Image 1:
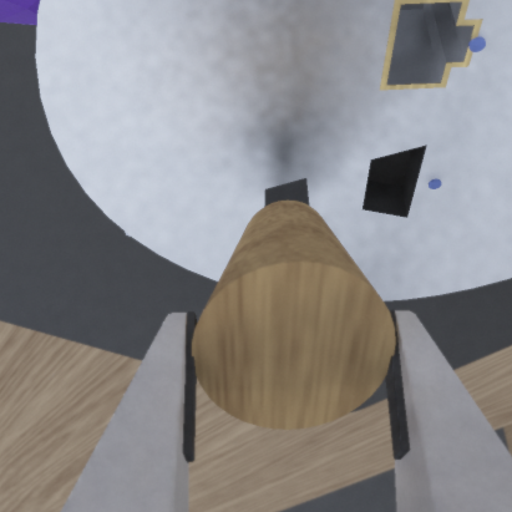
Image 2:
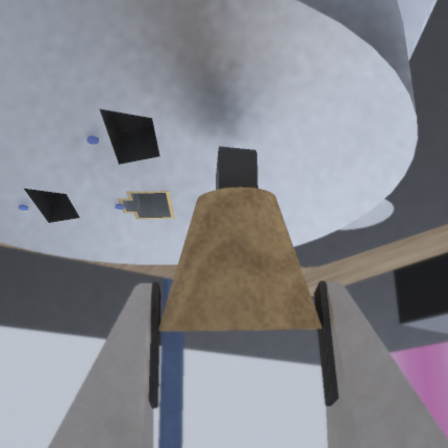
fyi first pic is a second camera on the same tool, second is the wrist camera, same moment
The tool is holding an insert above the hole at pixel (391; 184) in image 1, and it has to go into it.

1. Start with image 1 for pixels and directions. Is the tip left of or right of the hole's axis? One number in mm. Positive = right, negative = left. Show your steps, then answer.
Tip at [283, 215], hole at [391, 184]
Gap along the axis ≈ 4.6 mm
Pushed straight in, it lands at [282, 191]
Its miss has a component of 109.2 px left
Scale that way ≈ 6.48 px/mm
Offset = 109.2 / 6.48 = 16.9 mm
Answer: -16.9
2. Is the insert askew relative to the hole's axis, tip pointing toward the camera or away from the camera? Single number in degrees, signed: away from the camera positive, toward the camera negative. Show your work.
If it were straight, the insert would be seen about 53° from end-on
It's seen about 40° from end-on
Its tail end leans 53 - 40 = 13° toward the camera, so its tip points away from the camera
Answer: 13
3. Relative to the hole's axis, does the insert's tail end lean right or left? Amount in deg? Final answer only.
Right, 1 deg
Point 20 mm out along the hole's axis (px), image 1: [410, 295]
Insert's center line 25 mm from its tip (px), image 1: [291, 342]
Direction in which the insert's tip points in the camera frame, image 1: [-0.01, -0.72, 0.70]
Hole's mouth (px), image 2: [133, 138]
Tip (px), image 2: [235, 159]
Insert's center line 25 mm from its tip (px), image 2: [238, 314]
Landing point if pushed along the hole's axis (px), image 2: [234, 135]
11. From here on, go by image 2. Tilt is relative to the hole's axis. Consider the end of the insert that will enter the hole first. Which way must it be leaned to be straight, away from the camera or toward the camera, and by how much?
Away from the camera, 12°
